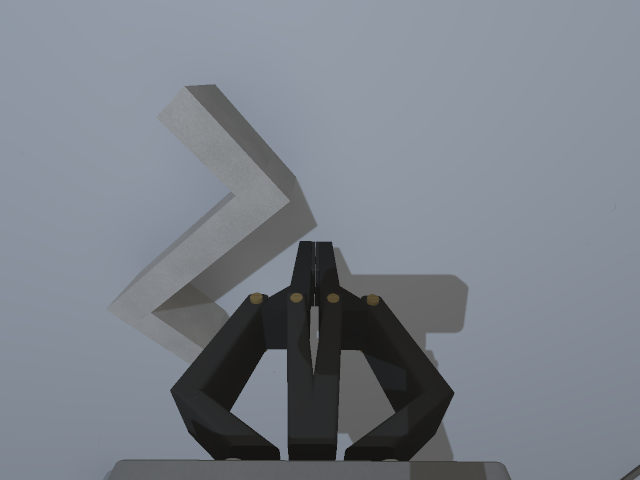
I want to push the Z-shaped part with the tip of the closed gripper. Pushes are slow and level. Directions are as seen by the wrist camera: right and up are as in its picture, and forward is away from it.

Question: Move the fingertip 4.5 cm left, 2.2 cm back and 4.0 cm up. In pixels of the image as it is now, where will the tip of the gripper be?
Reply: (216, 174)

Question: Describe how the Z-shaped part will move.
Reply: It slides, and turns counterclockwise by about 30° (seen from above).
